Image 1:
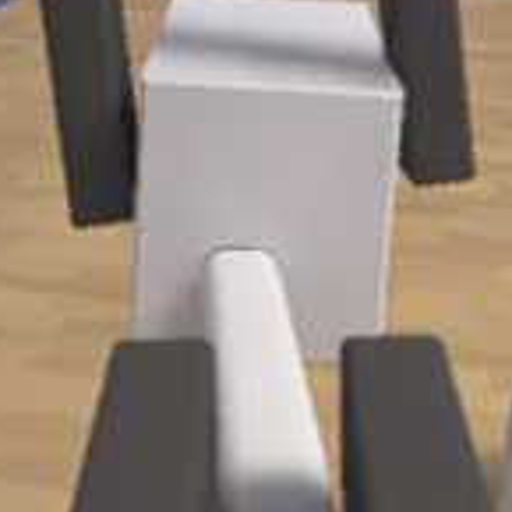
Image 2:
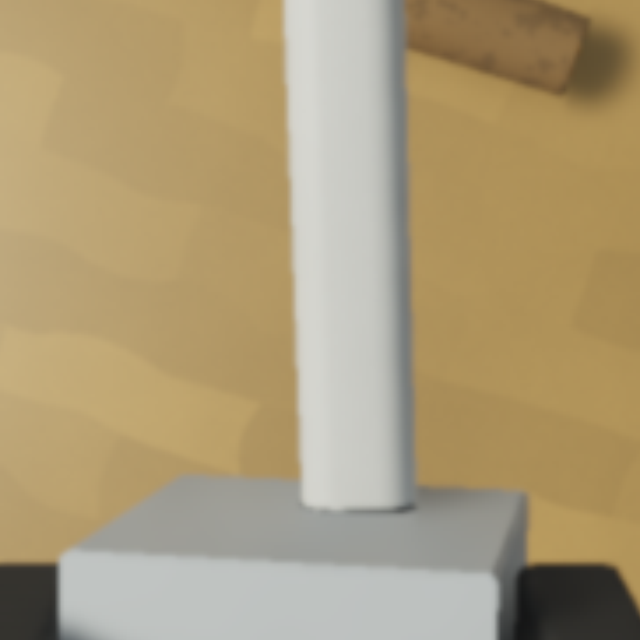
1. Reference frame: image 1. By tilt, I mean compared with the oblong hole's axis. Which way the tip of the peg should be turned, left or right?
It should be turned to the right.

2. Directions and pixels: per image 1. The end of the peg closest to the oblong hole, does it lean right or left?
It leans left.

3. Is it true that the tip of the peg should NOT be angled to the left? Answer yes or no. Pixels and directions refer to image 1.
yes

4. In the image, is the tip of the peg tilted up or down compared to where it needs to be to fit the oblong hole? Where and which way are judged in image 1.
down

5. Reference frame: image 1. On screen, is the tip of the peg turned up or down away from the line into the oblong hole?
down

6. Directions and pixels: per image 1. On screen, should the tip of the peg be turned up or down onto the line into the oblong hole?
up

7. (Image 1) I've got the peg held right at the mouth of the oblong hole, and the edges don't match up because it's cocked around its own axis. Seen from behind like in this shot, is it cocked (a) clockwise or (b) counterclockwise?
b

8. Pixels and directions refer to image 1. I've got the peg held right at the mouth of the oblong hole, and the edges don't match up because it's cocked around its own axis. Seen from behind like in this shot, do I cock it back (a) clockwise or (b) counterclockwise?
a
